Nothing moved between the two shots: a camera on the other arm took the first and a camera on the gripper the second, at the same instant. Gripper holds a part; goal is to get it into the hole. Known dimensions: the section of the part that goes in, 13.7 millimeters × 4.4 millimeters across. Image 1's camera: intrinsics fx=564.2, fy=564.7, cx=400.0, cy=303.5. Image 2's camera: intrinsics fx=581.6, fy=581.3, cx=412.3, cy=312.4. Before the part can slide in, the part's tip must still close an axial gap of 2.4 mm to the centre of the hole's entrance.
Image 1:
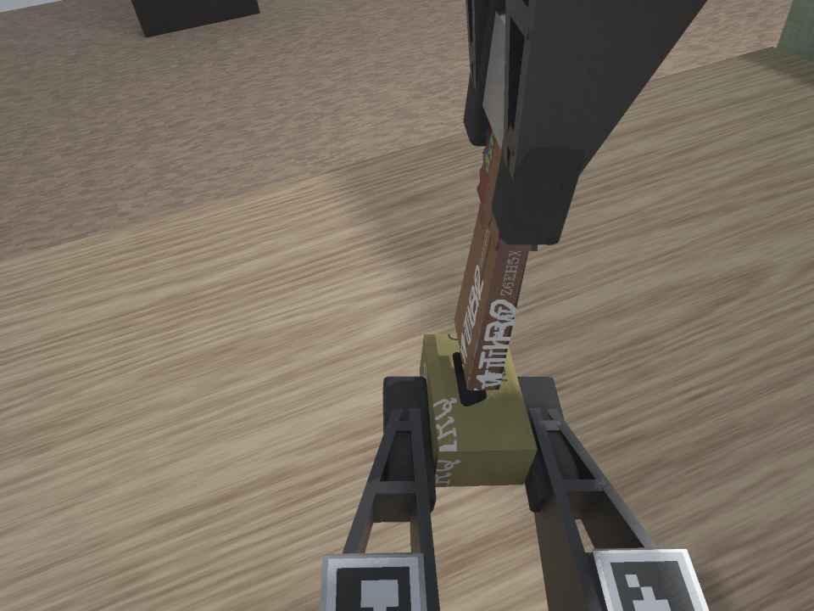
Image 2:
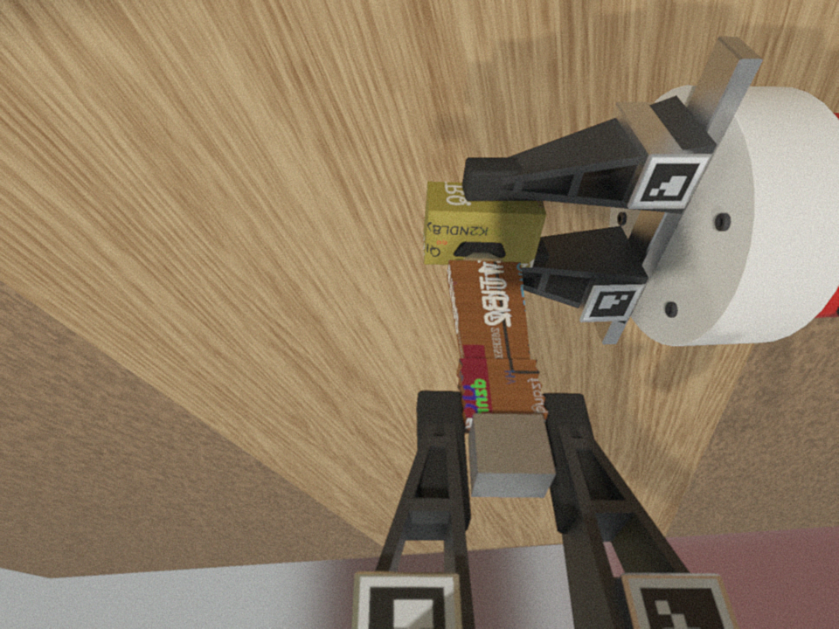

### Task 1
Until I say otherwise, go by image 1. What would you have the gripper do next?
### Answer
It's lined up and straight, so push it straight in.
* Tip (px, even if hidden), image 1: (471, 370)
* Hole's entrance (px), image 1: (469, 377)
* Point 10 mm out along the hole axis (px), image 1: (476, 346)
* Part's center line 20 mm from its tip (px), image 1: (486, 303)
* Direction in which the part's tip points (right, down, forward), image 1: [-0.06, 0.73, 0.68]
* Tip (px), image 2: (481, 255)
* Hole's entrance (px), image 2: (480, 249)
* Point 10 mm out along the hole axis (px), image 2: (483, 274)
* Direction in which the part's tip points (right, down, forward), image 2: [-0.01, -0.74, 0.67]
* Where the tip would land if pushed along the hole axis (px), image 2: (480, 249)
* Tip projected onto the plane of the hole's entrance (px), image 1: (469, 377)
